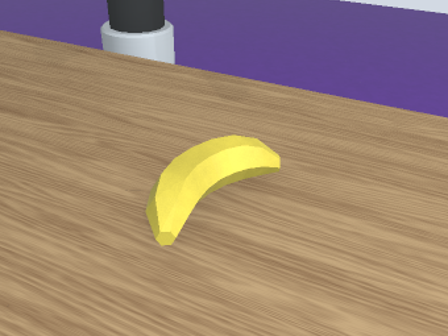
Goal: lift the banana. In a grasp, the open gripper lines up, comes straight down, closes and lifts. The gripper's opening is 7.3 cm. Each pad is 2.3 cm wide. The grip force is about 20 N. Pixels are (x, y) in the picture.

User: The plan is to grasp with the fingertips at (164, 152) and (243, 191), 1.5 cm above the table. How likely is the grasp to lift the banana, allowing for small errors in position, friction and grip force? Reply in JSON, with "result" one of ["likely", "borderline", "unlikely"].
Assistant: {"result": "borderline"}
